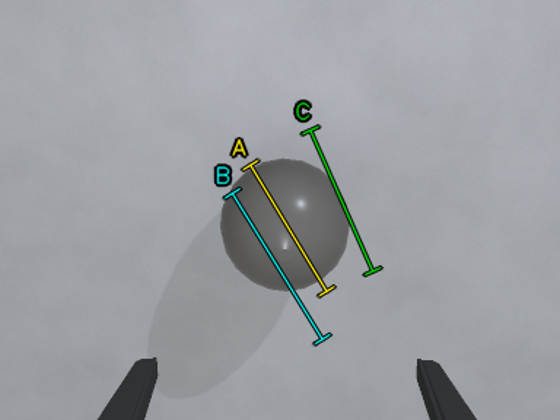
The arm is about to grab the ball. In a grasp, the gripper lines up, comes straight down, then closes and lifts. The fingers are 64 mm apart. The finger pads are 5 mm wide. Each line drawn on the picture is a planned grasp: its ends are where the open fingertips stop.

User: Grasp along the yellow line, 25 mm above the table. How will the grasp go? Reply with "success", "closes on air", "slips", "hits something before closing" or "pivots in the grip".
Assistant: success
